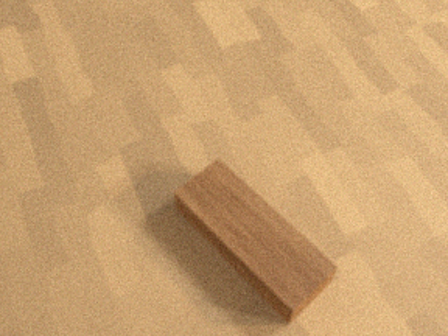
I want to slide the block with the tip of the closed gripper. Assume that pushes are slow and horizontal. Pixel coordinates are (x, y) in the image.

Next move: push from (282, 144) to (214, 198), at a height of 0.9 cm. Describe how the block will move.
It slides, and turns counterclockwise by about 30° (seen from above).
